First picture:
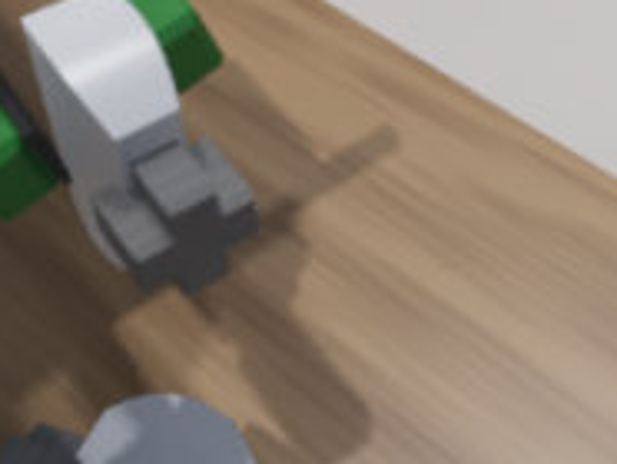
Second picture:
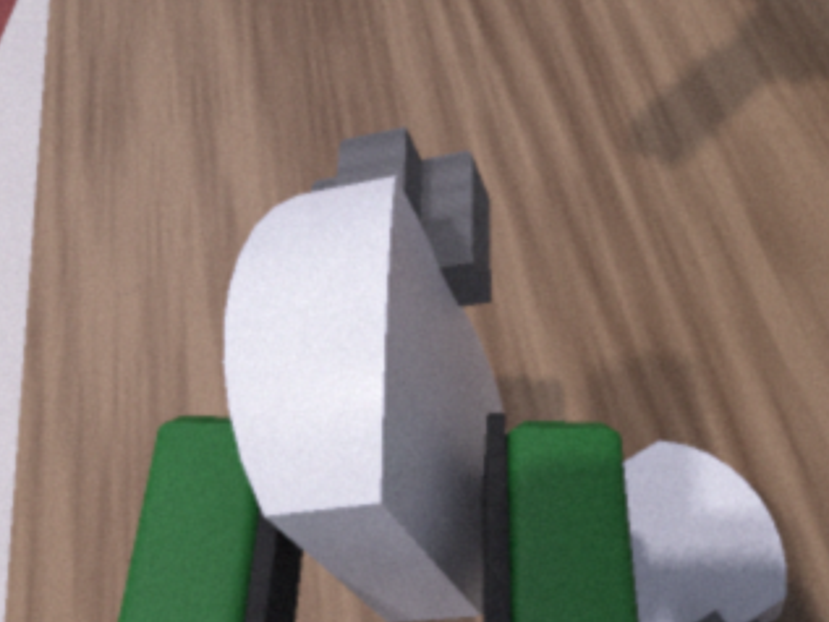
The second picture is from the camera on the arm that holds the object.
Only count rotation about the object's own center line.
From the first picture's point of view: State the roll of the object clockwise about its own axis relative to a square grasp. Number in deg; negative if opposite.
17

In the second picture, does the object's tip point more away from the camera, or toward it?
Away
